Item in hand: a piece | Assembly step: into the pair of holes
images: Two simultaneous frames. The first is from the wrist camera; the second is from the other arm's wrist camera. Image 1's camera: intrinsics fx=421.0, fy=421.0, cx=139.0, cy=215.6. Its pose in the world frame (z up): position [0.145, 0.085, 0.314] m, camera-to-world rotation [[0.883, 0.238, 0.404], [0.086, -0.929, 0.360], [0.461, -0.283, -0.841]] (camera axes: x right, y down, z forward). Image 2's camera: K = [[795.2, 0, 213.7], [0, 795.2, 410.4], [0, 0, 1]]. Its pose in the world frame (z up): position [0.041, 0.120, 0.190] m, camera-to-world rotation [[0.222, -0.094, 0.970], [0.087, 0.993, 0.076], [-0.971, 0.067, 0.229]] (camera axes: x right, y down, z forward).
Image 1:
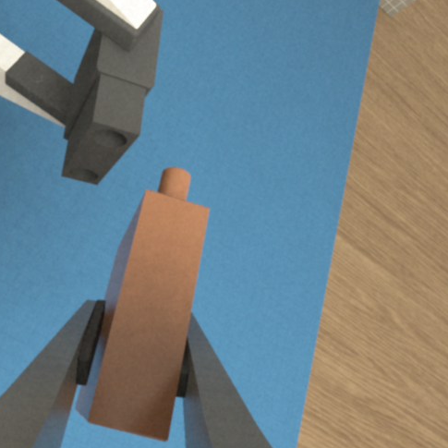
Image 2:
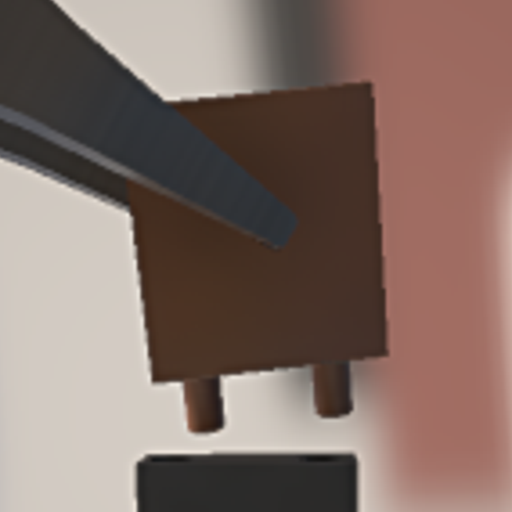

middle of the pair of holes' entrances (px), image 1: (95, 158)
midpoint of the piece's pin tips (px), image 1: (164, 194)
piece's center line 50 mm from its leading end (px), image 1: (123, 370)
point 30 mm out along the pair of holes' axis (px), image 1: (77, 266)
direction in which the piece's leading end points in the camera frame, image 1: [0.22, -0.89, 0.40]
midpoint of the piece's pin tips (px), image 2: (270, 422)
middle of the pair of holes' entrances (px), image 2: (247, 458)
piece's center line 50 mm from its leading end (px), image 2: (247, 166)
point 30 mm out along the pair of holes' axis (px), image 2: (244, 285)
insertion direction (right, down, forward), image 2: [0.02, 1.00, 0.09]
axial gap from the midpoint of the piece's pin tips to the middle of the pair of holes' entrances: 4 mm
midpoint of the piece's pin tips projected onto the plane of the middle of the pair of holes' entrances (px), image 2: (271, 441)
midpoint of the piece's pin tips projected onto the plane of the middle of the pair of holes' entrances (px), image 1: (165, 181)
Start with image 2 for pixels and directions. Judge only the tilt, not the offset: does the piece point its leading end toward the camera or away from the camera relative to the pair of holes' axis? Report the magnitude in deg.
away, 8°
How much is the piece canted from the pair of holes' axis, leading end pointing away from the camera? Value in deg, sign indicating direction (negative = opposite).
+8
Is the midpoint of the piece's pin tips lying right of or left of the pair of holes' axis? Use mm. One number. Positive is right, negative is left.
+4
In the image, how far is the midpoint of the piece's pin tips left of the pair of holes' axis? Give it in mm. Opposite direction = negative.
-4
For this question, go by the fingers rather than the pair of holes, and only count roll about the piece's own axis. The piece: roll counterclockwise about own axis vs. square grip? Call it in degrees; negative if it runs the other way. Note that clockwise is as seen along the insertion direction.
-9
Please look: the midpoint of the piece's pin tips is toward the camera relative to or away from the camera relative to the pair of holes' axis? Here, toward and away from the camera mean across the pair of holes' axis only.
away
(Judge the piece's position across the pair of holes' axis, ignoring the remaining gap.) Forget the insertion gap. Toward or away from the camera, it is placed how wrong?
Too far away from the camera
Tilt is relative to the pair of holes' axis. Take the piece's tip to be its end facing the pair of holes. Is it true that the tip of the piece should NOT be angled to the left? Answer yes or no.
no
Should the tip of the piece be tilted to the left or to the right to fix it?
The tip should be tilted to the left.
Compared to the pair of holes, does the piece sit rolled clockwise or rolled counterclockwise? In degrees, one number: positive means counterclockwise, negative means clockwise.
+11
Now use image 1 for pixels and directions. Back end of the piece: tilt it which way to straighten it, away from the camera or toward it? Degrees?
Away from the camera, 6°
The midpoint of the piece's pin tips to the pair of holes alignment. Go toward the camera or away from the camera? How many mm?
toward, 10 mm
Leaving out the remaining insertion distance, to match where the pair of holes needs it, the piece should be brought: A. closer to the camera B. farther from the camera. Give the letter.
A
